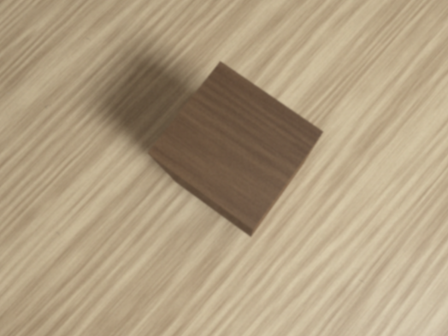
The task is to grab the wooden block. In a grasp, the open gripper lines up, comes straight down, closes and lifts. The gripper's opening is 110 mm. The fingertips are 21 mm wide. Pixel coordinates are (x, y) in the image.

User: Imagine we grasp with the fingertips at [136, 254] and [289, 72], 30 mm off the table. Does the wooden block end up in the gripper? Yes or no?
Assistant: Yes
